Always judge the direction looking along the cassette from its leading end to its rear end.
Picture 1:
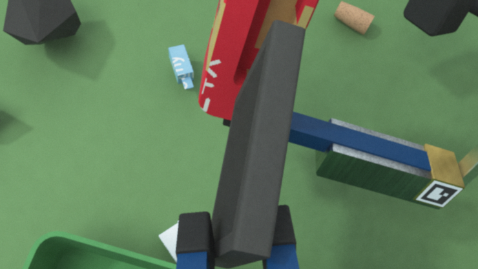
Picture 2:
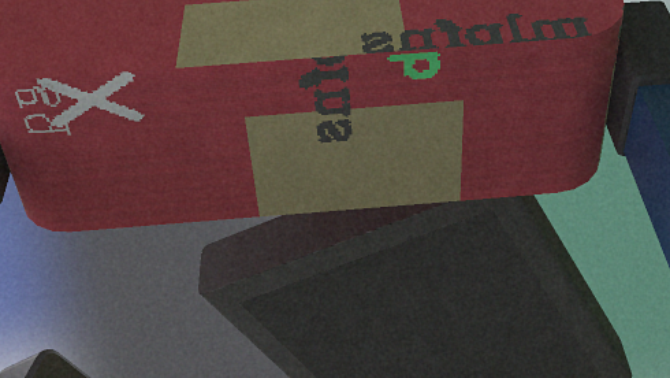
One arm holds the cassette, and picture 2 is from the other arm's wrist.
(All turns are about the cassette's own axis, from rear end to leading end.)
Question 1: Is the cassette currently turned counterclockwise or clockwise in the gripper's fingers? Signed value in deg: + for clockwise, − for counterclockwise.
-15
